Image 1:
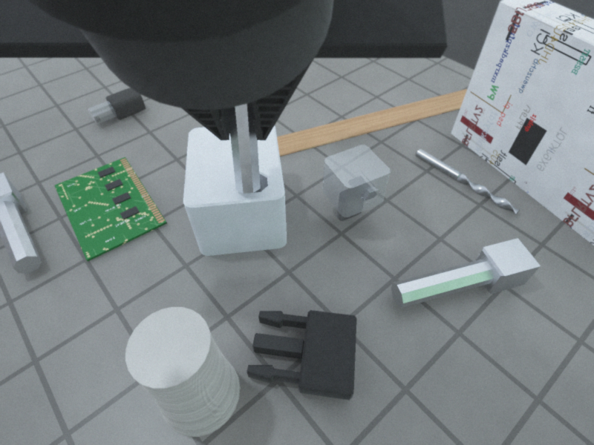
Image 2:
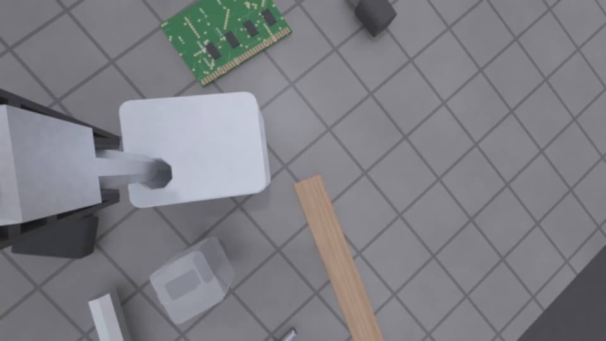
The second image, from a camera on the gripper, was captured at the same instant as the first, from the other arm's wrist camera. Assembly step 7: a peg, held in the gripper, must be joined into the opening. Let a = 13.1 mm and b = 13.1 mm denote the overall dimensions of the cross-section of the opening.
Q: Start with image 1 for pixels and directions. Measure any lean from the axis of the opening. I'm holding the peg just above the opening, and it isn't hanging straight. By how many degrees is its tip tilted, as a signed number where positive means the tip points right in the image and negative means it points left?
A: -3°

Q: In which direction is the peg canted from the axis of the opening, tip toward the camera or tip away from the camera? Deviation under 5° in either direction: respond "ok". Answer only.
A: toward

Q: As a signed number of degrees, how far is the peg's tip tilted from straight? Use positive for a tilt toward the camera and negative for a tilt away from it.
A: +11°

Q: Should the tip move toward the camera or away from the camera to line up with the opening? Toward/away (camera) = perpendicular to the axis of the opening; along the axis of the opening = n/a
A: away

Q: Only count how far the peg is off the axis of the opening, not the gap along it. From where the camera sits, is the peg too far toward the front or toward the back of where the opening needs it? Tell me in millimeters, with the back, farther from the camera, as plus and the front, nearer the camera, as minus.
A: -4 mm
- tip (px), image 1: (248, 186)
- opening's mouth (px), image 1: (254, 181)
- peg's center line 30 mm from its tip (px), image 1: (243, 127)
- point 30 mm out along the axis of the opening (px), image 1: (247, 131)
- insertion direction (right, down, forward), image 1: [0.01, 0.63, 0.77]
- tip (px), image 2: (141, 168)
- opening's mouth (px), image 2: (155, 174)
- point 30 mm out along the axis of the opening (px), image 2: (98, 175)
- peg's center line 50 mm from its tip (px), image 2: (42, 169)
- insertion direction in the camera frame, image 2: [-0.11, 0.01, 0.99]
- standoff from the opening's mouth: 2 mm
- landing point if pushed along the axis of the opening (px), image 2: (144, 168)
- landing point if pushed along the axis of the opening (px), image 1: (248, 188)

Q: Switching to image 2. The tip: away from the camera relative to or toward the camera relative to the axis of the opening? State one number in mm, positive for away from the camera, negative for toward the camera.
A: 5

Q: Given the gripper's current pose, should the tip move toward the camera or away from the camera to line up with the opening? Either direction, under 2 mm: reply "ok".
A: toward

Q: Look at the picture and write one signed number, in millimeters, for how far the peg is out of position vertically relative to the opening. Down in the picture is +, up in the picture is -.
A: -2 mm

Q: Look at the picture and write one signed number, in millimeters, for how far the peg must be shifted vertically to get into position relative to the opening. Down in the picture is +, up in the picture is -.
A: +2 mm
